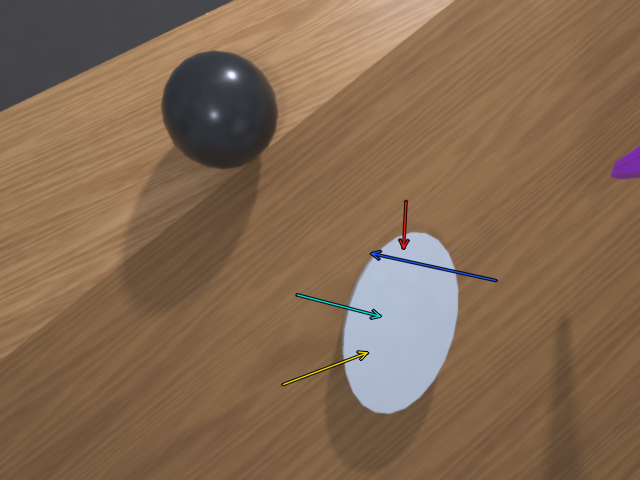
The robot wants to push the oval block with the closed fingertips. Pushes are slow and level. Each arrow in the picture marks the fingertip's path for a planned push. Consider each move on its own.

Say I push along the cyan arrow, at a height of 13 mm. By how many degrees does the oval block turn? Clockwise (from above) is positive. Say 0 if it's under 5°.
0

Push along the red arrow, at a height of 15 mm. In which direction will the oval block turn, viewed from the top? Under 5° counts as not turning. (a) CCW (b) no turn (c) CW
b

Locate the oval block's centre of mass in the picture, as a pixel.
[398, 319]
